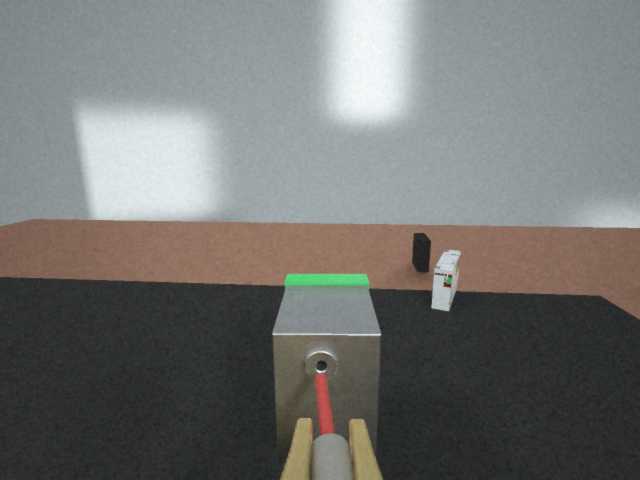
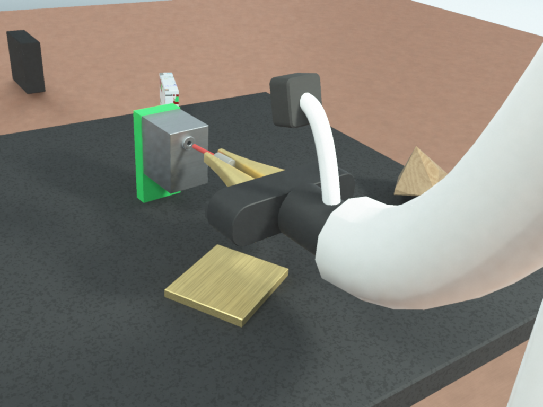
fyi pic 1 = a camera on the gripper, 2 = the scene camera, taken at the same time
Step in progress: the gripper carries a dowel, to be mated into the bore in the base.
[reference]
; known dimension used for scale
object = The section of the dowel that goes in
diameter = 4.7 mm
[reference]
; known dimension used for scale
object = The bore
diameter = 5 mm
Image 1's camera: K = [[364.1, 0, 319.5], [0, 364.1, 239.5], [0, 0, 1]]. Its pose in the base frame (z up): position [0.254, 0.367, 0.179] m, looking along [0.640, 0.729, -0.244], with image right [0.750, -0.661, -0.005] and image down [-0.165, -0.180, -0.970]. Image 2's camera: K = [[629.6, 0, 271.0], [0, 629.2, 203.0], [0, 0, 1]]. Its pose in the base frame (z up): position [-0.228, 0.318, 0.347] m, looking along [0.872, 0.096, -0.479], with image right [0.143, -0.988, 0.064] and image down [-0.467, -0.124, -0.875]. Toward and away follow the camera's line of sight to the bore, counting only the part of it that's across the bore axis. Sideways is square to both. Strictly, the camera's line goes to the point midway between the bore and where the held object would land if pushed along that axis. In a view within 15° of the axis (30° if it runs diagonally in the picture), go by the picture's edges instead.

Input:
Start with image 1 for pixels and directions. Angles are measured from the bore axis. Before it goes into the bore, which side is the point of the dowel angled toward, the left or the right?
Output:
It's angled toward the left.
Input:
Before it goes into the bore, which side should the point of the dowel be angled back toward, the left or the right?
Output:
It should be angled back toward the right.
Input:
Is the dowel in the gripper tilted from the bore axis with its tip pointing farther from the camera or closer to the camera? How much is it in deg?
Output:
0°
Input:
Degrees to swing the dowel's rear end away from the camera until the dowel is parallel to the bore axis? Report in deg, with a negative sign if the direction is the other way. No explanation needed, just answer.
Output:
0
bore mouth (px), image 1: [321, 366]
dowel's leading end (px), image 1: [320, 378]
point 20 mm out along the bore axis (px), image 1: [320, 398]
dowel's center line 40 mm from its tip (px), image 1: [330, 462]
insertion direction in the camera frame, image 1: [0.02, -0.24, 0.97]
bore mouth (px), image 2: [189, 143]
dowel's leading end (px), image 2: [194, 146]
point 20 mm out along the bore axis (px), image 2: [200, 150]
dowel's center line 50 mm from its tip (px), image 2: [226, 163]
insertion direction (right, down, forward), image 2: [-0.63, -0.41, 0.66]
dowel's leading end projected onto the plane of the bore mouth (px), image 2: [189, 143]
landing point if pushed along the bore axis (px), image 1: [321, 366]
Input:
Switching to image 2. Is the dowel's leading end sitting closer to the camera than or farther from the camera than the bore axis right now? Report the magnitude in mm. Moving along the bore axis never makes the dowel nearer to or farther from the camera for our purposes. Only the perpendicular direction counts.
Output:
closer, 0.1 mm
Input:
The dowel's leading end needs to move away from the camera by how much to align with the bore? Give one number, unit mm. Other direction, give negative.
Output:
0.1
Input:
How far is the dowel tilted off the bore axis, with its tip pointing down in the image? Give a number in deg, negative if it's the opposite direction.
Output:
3
